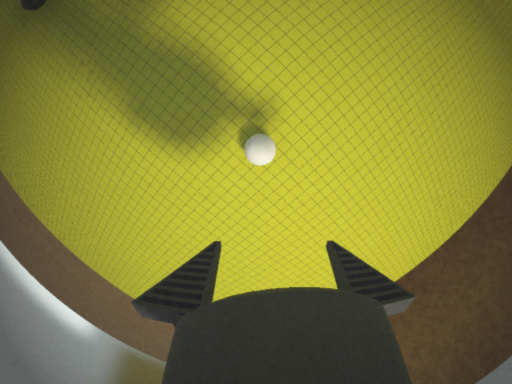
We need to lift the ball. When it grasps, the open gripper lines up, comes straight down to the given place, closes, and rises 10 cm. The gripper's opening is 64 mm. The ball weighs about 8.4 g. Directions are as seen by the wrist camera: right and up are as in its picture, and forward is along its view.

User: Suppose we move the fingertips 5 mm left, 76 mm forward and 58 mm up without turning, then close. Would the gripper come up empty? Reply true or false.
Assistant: true
